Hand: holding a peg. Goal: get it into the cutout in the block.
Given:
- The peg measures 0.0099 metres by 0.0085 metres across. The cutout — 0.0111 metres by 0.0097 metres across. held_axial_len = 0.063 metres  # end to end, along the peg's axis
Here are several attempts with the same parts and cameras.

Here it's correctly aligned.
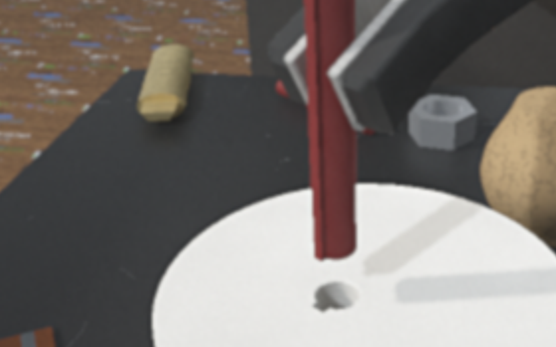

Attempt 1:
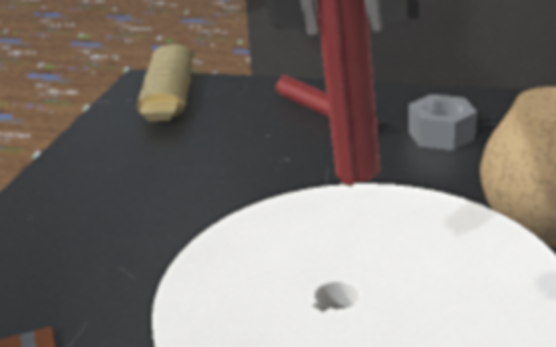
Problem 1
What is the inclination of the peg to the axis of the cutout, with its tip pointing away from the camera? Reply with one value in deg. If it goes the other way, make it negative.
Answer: 4
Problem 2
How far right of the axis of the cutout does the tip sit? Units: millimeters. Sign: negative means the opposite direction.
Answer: 4.5

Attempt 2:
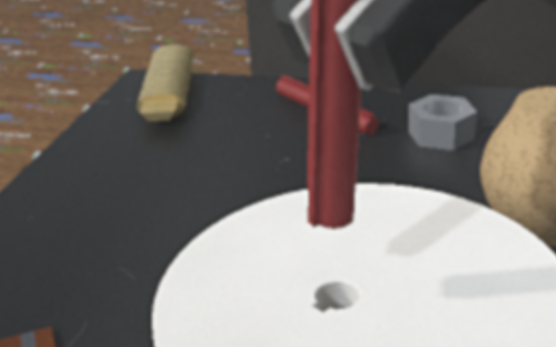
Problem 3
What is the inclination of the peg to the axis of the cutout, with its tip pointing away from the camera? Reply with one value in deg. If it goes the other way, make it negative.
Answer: -3
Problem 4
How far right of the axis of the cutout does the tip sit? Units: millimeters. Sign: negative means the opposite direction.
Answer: -0.5
